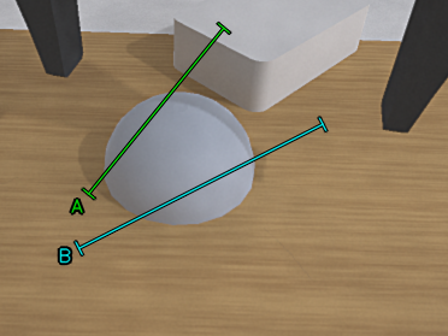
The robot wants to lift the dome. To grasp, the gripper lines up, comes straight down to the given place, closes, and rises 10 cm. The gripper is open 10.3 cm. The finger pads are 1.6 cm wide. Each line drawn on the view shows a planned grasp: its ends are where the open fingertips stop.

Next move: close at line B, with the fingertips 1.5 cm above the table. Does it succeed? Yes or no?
No
